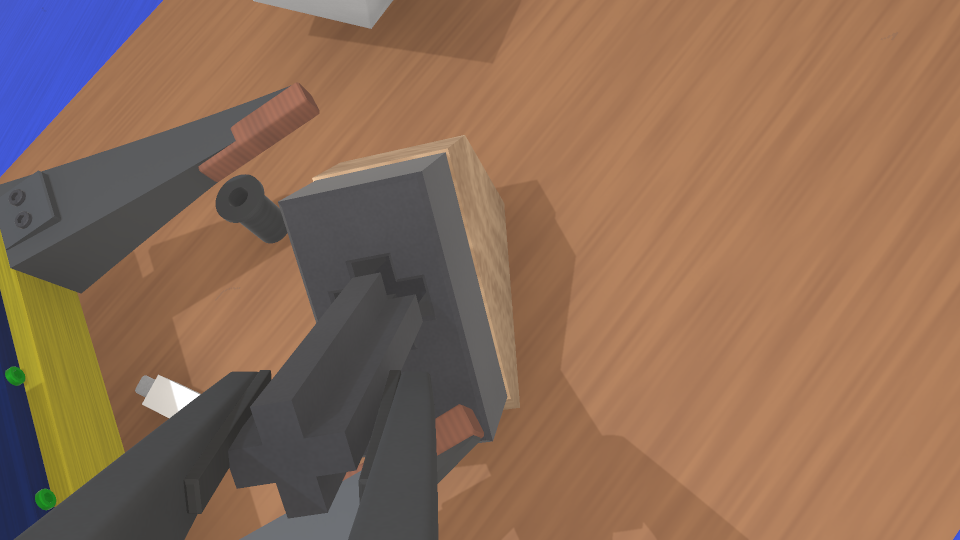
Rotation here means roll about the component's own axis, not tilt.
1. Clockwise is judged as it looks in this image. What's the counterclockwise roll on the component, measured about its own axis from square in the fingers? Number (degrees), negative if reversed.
13

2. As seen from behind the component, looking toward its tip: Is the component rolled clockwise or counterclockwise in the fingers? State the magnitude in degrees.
13 deg counterclockwise

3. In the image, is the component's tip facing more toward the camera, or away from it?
away
